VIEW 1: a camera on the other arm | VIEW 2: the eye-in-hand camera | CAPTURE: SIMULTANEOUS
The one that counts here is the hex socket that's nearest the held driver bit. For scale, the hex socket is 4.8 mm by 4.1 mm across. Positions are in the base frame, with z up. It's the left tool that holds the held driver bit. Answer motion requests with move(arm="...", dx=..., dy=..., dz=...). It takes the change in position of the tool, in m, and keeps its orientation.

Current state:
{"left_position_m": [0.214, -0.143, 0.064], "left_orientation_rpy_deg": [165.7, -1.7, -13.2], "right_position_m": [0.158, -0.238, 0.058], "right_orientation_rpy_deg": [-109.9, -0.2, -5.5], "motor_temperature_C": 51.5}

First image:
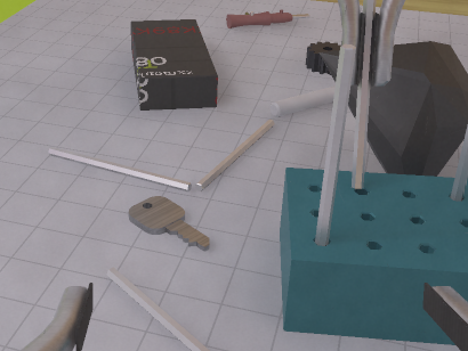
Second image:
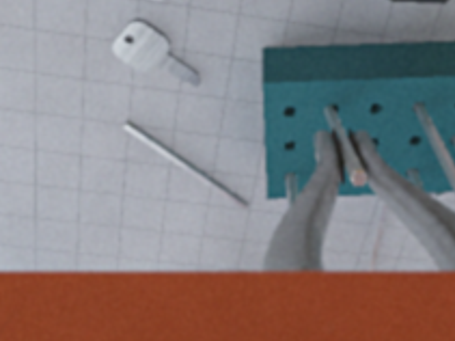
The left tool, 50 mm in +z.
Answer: move(arm="left", dx=0.000, dy=0.000, dz=0.050)
